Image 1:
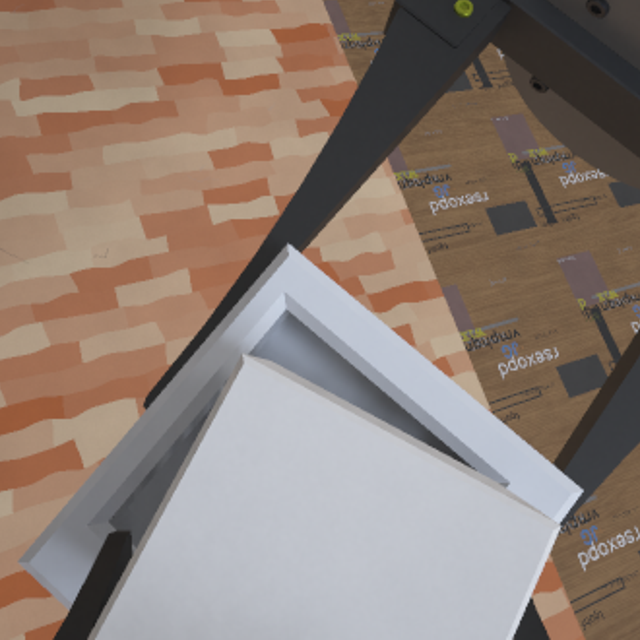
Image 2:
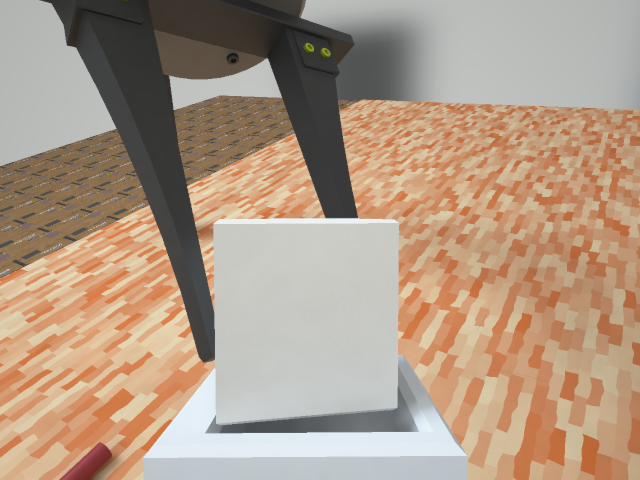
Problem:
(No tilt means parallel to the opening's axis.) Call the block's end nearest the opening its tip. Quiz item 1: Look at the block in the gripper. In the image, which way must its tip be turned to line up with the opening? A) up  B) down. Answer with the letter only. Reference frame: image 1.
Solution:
A
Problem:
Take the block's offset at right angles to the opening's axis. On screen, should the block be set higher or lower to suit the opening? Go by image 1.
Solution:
higher
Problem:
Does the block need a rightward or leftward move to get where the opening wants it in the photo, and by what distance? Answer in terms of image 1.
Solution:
Leftward, 3.7 mm
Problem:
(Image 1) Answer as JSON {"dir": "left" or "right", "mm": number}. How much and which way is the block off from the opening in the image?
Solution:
{"dir": "right", "mm": 3.7}
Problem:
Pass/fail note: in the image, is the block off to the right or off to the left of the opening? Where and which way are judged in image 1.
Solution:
Off to the right
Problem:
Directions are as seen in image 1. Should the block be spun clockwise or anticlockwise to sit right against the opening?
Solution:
clockwise
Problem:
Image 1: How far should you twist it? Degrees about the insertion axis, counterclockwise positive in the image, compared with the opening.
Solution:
-12
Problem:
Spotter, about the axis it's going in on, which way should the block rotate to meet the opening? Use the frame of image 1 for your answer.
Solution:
Clockwise
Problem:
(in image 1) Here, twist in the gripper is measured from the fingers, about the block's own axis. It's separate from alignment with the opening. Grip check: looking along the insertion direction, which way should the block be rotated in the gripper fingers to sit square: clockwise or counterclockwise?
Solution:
Counterclockwise
